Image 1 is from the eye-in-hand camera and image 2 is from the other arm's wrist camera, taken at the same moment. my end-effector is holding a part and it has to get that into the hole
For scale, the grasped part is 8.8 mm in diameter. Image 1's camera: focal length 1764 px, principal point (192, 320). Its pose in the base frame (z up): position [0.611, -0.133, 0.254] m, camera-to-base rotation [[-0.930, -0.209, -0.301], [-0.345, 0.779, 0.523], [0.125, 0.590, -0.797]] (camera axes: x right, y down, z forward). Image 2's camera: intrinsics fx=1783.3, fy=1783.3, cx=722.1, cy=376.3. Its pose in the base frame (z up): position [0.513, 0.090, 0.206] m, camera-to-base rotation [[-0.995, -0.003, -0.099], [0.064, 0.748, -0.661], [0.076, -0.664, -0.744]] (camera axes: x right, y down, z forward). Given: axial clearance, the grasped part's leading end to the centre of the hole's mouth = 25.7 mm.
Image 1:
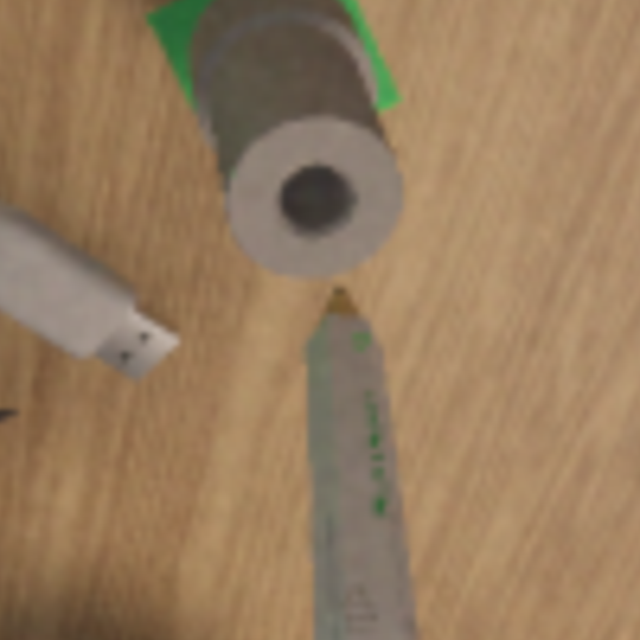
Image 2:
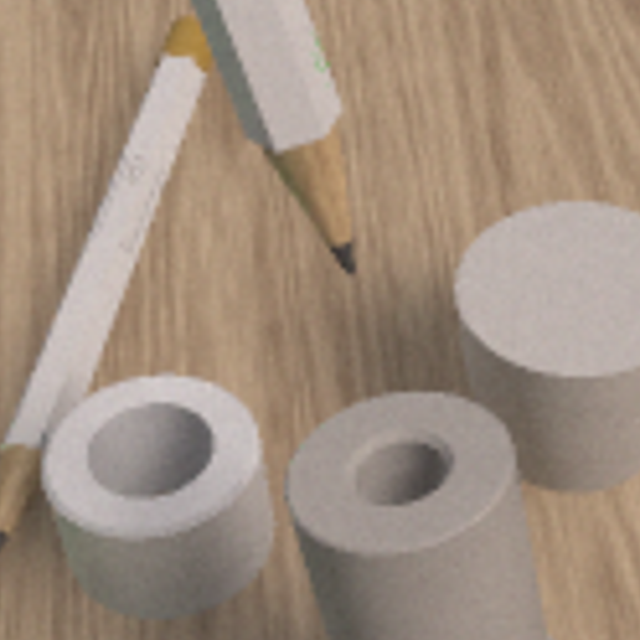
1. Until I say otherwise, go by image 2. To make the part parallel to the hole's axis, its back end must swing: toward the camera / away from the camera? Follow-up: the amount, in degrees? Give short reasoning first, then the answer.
If it were straight, the part would be seen about 53° from end-on
It's seen about 56° from end-on
Its back end leans 56 - 53 = 3° away from the camera, so its leading end points toward the camera
So: Toward, 3 degrees

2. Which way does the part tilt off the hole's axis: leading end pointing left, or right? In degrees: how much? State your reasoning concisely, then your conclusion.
Leading end at (351, 273)
20 mm back along its center line: (283, 94)
If it were straight, that would be at (307, 93)
The difference has a component of 23.8 px left
At about 11.7 px/mm, that's 23.8 / 11.7 = 2.0 mm
Its back end leans asin(2.0 / 20) = 6° that way, so its leading end points right
So: Right, 6 degrees

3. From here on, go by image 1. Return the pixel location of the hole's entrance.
(314, 200)

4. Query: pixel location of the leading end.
(339, 286)

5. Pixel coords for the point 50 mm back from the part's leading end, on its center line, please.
(355, 496)

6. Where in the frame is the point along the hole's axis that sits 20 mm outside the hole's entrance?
(333, 265)

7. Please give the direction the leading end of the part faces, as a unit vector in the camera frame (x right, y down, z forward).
[0.04, -0.42, 0.91]

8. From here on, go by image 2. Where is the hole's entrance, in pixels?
(398, 466)

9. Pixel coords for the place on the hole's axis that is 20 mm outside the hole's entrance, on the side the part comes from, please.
(363, 319)

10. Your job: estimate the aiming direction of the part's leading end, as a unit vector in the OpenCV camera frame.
[0.16, 0.74, 0.65]

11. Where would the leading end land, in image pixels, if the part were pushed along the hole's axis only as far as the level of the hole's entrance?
(398, 466)

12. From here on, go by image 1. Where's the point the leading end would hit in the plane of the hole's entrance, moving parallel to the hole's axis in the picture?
(314, 200)

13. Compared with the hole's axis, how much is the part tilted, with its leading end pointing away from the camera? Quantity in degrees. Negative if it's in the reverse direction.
5

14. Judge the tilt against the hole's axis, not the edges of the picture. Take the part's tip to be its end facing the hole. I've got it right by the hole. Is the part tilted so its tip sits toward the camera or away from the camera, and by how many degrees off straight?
Tip away from the camera, 5°

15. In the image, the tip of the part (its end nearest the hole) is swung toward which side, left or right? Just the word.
right

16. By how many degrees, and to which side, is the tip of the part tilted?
4° to the right
